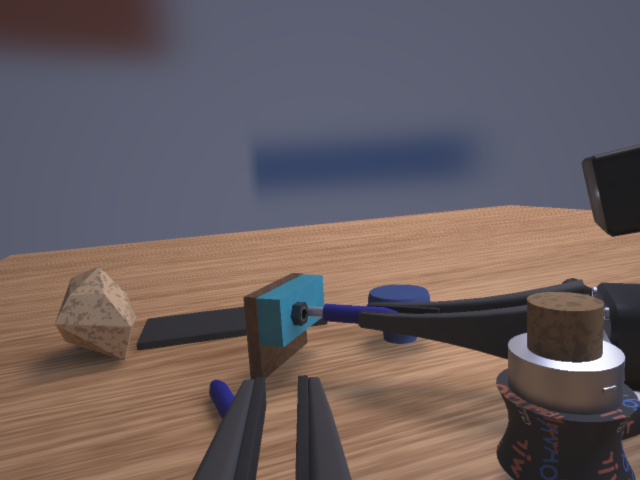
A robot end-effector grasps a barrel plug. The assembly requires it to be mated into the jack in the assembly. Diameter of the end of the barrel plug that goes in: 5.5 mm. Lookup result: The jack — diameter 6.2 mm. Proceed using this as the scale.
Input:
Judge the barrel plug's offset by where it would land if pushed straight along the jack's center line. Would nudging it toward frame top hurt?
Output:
Yes
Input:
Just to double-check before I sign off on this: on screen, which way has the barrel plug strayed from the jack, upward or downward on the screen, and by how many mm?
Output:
Upward, 1.7 mm
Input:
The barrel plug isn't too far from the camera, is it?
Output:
Yes, it is.
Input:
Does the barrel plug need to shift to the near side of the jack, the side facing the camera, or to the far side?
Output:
near
